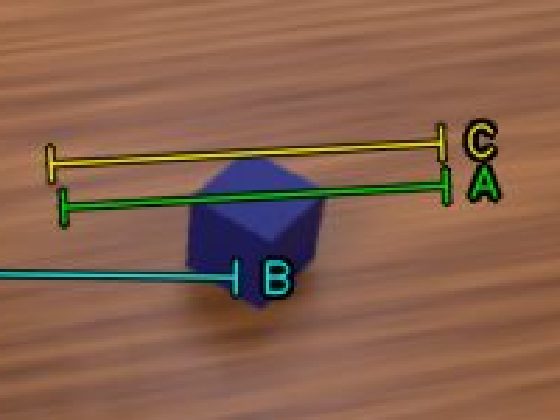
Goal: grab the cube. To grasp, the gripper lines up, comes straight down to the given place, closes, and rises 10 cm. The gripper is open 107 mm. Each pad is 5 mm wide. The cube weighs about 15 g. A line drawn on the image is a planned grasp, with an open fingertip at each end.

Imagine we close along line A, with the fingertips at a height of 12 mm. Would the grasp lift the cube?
No
